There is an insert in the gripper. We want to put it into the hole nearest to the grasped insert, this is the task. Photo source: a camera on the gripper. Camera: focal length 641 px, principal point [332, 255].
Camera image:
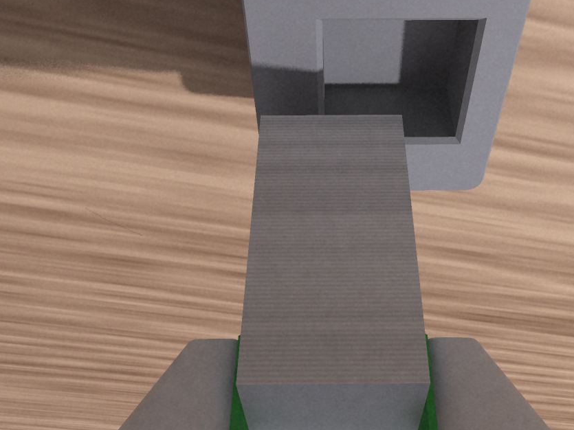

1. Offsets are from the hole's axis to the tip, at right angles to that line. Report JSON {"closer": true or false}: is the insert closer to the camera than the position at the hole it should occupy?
{"closer": false}
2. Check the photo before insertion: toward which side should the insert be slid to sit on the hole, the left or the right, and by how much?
The right, 11.9 mm
